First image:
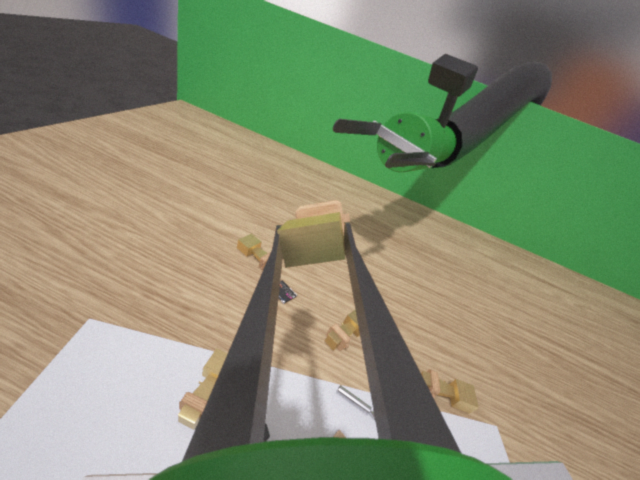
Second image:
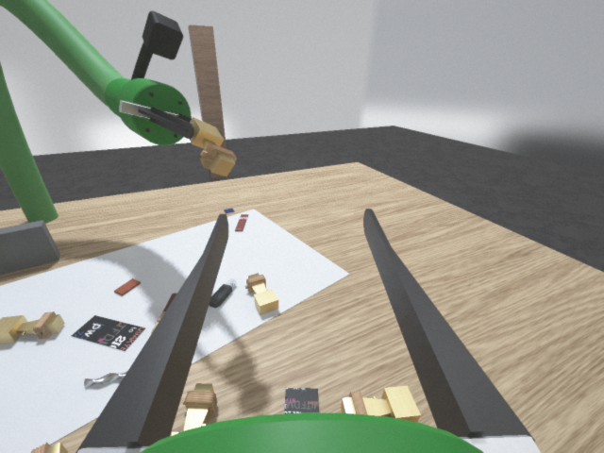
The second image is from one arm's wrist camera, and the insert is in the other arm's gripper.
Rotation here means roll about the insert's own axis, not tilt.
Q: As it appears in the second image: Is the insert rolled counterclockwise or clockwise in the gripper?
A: Clockwise
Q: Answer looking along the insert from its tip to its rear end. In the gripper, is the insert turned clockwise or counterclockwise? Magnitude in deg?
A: Clockwise, 8°
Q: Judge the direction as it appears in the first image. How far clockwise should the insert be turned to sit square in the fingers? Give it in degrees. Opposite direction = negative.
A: 8
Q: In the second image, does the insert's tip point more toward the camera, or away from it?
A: Toward
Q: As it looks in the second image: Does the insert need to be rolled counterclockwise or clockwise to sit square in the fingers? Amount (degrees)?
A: Counterclockwise, 8°
